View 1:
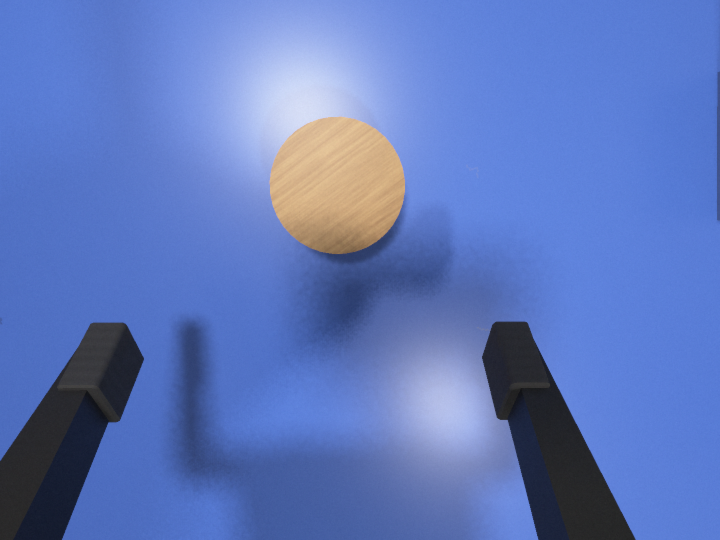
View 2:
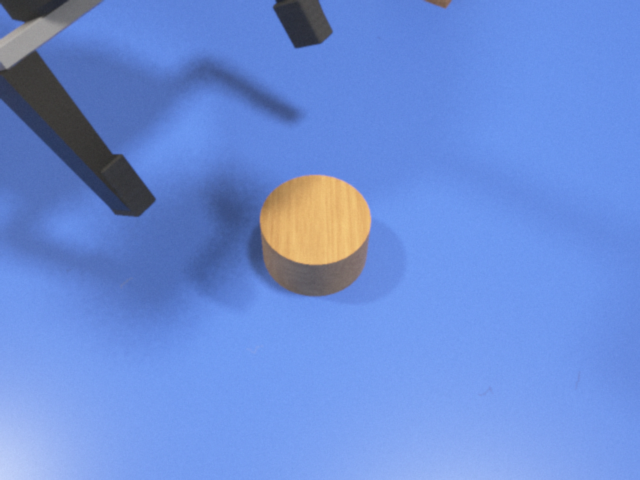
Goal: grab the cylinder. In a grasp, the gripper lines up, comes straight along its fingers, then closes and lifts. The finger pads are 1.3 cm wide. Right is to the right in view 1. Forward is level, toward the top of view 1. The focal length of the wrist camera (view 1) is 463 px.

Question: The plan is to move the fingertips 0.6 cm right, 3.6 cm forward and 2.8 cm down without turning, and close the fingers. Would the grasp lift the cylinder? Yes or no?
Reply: Yes
